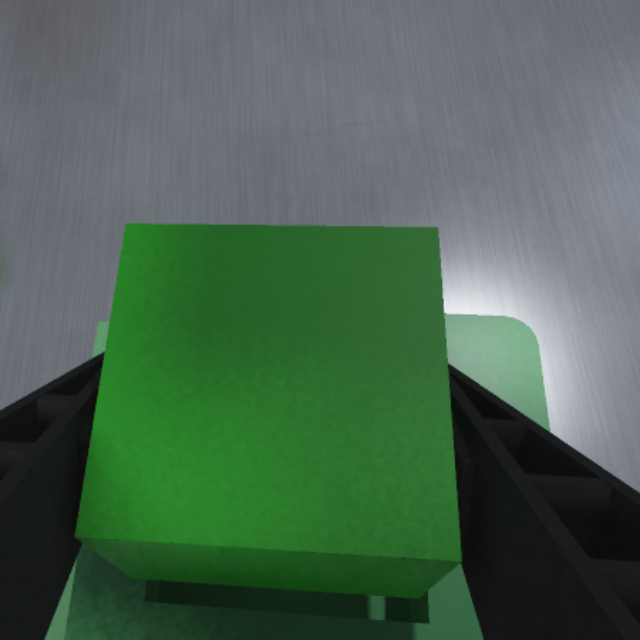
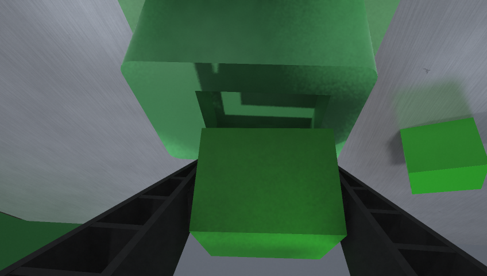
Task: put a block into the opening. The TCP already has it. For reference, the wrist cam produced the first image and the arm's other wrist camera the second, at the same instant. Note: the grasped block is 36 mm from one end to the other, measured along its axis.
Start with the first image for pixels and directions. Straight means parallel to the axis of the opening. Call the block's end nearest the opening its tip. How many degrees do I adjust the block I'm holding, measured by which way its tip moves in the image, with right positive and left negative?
-2°

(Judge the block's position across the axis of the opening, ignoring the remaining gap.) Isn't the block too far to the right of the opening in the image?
No

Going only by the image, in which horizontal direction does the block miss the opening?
Leftward

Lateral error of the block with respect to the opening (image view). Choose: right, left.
Left
